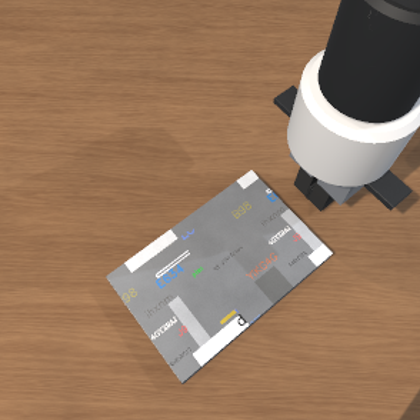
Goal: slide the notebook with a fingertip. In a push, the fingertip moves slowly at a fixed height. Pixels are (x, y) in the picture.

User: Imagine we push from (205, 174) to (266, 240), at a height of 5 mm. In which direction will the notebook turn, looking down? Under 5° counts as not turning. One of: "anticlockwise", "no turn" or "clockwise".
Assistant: clockwise
